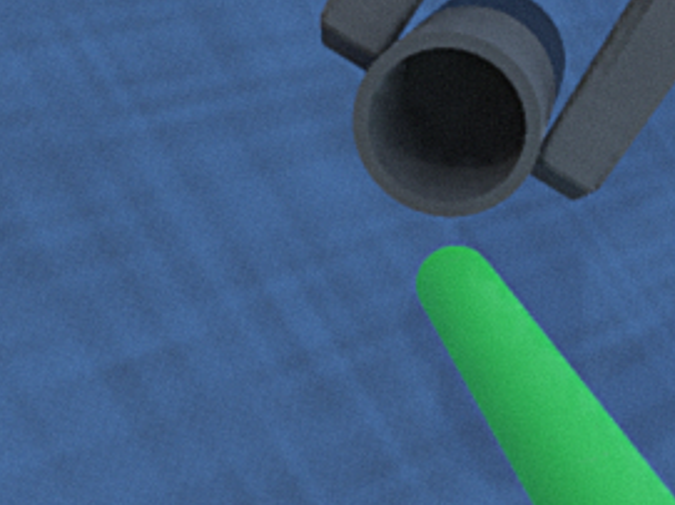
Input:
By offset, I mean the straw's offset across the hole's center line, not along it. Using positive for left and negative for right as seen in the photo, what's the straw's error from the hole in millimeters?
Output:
-1.2 mm
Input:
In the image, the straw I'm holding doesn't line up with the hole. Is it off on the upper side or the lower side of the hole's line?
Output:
lower
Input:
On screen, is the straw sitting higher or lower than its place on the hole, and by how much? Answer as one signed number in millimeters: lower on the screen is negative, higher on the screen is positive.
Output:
-17.1 mm
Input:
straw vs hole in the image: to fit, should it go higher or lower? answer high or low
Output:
high
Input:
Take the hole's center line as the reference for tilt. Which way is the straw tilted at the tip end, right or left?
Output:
Left
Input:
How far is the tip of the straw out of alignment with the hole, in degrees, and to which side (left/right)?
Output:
15 degrees, left
